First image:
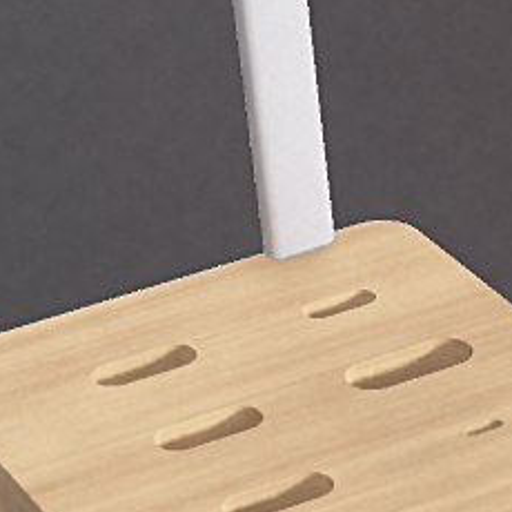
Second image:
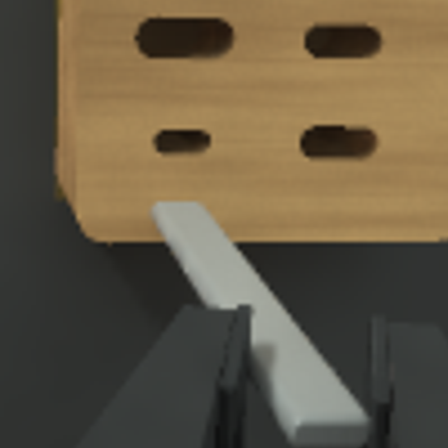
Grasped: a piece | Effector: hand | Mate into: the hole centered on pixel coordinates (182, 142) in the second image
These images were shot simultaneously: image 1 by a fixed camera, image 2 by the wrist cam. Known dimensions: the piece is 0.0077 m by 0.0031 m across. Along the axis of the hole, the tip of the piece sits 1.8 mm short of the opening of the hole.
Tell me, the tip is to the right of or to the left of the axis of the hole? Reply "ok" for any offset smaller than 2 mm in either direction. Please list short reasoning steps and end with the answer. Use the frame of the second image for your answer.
Tip at [178, 212], hole at [182, 142]
Gap along the axis ≈ 1.8 mm
Pushed straight in, it lands at [176, 210]
Its miss has a component of 7.8 px to the left
Scale that way ≈ 7.27 px/mm
Offset = 7.8 / 7.27 = 1.1 mm
=> ok
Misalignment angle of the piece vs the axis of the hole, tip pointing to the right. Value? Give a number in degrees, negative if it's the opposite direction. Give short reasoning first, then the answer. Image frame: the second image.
Tip at [178, 212]
50 mm back along its center line: [251, 318]
If it were straight, that would be at [243, 282]
The difference has a component of 7.6 px to the right
At about 9.42 px/mm, that's 7.6 / 9.42 = 0.8 mm
Its back end leans asin(0.8 / 50) = 1° that way, so its tip points to the left
=> -1
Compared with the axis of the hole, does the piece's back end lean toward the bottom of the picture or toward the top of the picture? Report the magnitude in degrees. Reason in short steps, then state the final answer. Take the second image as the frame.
Tip at [178, 212]
50 mm back along its center line: [251, 318]
If it were straight, that would be at [243, 282]
The difference has a component of 37.1 px toward the bottom of the picture
At about 9.37 px/mm, that's 37.1 / 9.37 = 4.0 mm
Its back end leans asin(4.0 / 50) = 5° that way, so its tip points toward the top of the picture
=> down, 5°
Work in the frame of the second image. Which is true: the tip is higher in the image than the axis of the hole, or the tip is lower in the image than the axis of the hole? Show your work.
Tip at [178, 212], hole at [182, 142]
Gap along the axis ≈ 1.8 mm
Pushed straight in, it lands at [176, 210]
Its miss has a component of 68.1 px toward the bottom of the picture
Scale that way ≈ 7.28 px/mm
Offset = 68.1 / 7.28 = 9.4 mm
=> lower
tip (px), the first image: [299, 249]
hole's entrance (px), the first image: [339, 303]
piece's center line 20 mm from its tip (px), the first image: [278, 70]
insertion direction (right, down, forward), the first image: [0.08, 0.87, 0.49]
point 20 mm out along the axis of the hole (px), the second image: [204, 158]
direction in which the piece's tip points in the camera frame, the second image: [-0.29, -0.31, 0.90]
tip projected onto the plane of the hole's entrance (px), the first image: [300, 264]
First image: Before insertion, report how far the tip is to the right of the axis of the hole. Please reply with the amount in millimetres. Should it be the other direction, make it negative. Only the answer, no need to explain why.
-3.7
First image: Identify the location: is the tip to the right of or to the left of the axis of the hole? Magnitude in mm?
left, 3.7 mm
